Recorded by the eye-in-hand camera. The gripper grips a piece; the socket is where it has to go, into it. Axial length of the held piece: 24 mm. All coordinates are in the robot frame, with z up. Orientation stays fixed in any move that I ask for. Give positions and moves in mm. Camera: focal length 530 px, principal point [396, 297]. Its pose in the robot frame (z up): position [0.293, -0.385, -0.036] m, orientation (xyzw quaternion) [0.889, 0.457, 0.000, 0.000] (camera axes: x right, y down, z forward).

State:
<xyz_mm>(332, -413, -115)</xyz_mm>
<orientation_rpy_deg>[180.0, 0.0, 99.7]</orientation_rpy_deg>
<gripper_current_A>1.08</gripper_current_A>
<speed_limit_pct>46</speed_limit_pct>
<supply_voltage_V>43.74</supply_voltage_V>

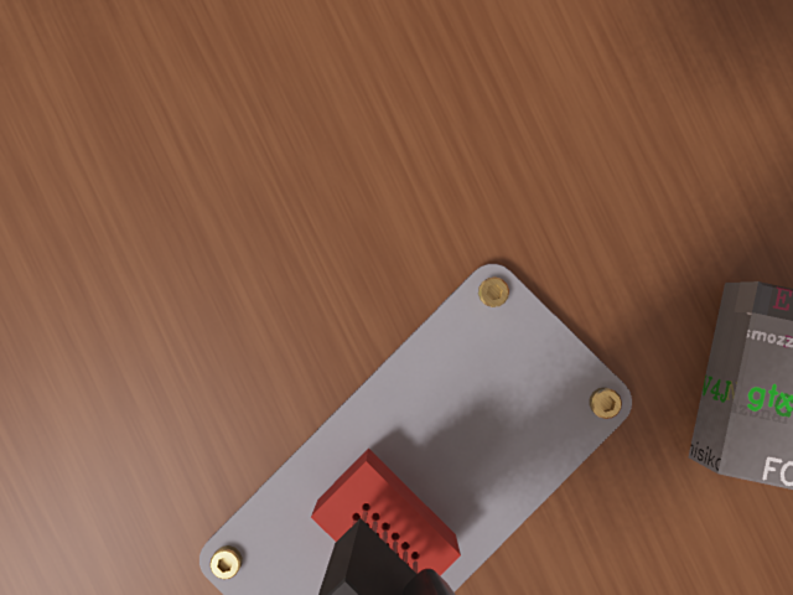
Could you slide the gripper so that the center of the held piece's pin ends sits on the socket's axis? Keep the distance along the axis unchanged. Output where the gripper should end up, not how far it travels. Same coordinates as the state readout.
(332, -413, -115)
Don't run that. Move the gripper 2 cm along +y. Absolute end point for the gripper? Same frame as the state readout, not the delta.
(332, -393, -115)
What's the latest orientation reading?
[180.0, 0.0, 99.7]
